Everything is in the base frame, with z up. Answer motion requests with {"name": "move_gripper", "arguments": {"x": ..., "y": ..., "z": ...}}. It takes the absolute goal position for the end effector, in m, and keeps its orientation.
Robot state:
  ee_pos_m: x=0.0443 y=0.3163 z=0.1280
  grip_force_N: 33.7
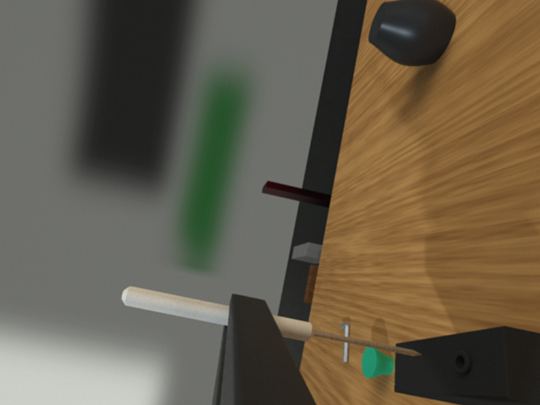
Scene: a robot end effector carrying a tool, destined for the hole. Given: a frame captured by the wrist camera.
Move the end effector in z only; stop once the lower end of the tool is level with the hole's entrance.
{"name": "move_gripper", "arguments": {"x": 0.0443, "y": 0.3163, "z": 0.1111}}
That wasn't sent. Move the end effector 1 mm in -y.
{"name": "move_gripper", "arguments": {"x": 0.0443, "y": 0.3153, "z": 0.1280}}
